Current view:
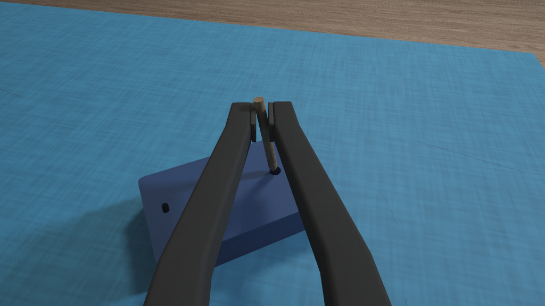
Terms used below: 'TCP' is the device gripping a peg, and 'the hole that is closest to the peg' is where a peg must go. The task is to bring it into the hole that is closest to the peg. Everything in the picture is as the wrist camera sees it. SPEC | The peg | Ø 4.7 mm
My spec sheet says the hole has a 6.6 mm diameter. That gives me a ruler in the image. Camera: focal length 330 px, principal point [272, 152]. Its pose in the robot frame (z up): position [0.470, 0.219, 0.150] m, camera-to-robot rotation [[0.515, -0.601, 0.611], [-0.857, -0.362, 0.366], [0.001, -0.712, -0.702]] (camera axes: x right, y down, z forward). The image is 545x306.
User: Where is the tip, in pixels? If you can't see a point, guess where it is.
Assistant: [273, 169]
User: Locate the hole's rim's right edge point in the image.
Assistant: [281, 170]
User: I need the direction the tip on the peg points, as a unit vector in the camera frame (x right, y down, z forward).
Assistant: [0.16, 0.76, 0.64]
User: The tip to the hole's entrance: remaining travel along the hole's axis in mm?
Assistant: 1.3 mm
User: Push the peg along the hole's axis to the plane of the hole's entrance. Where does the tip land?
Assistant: [273, 171]
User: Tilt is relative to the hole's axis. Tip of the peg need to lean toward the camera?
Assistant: No
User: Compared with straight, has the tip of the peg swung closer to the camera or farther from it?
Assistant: closer
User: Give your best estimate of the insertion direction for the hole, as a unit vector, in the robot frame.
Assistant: [0.00, 0.00, -1.00]
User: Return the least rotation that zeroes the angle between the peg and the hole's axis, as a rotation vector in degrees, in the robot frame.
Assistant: [10, 1, 0]
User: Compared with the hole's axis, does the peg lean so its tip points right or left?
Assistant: Right
